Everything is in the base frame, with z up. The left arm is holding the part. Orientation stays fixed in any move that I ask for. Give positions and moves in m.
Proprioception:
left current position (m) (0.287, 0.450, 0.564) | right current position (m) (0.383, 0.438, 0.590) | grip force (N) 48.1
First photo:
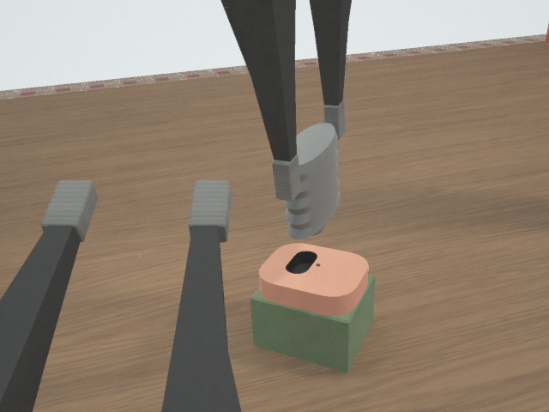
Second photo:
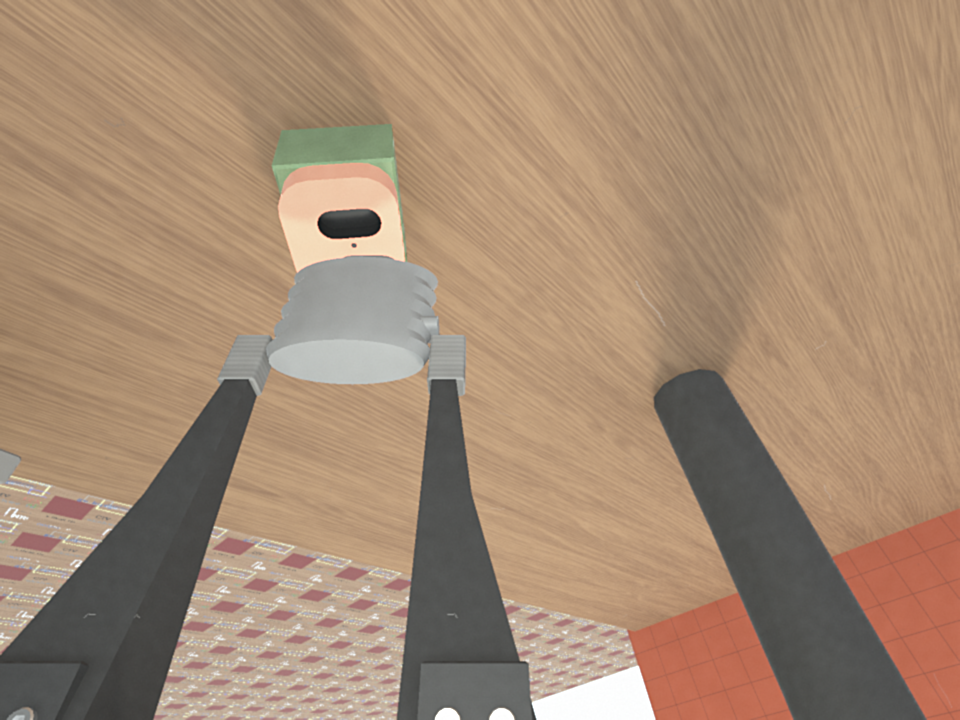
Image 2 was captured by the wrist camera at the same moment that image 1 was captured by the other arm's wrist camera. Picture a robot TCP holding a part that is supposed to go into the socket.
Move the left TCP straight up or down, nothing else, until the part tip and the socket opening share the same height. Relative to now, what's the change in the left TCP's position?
(0.000, 0.000, -0.019)

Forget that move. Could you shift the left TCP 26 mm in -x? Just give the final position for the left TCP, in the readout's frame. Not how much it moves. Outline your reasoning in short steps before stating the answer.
Now at (0.287, 0.450, 0.564)
Move by (-0.026, 0.000, 0.000)
x: 0.287 - 0.026 = 0.261
y: 0.450 + 0.000 = 0.450
z: 0.564 + 0.000 = 0.564
=> (0.261, 0.450, 0.564)
